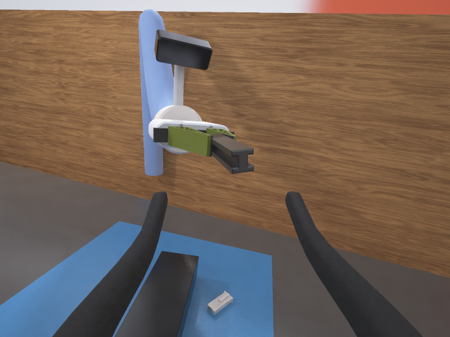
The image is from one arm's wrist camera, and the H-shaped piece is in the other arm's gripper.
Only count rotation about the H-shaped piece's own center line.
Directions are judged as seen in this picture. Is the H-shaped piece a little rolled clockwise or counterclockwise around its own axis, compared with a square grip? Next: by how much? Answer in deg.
7.9° counterclockwise
